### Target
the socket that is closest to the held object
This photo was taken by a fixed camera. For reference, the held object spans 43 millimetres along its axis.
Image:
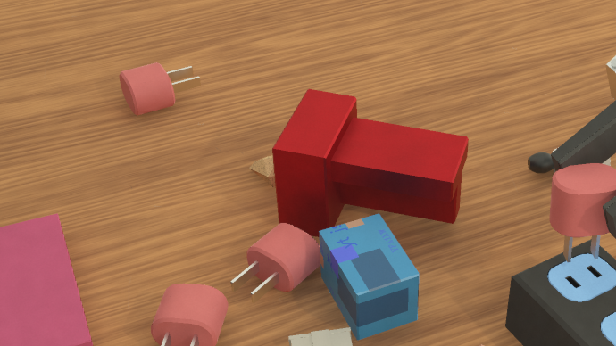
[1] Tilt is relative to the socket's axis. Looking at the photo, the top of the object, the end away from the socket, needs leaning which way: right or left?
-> right
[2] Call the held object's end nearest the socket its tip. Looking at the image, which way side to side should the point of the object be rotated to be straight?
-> Left
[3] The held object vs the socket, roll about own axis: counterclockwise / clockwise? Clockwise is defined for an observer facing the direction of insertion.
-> Clockwise
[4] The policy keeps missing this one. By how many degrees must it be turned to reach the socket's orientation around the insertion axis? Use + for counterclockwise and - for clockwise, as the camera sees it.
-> 23°
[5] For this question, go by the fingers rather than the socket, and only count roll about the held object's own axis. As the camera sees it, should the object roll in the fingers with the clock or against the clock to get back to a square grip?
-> against the clock
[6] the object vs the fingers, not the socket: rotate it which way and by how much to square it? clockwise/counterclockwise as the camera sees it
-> counterclockwise, 23°
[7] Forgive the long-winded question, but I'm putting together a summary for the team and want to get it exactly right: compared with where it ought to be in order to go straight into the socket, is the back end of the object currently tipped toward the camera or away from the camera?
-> Away
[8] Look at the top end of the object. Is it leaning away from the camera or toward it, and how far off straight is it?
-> Away from the camera, 6 degrees
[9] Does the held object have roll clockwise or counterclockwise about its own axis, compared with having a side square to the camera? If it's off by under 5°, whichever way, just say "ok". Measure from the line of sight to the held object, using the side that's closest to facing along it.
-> Counterclockwise
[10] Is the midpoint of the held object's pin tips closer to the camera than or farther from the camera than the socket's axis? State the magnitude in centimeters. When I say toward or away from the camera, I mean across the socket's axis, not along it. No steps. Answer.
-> 0.22 cm closer
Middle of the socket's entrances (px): (583, 276)
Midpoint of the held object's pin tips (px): (580, 256)
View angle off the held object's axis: 53°
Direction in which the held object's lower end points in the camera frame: [0.00, 0.83, 0.56]
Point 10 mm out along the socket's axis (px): (586, 260)
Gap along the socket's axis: 1.37 cm
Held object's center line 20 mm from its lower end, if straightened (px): (586, 223)
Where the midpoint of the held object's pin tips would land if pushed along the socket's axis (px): (576, 278)
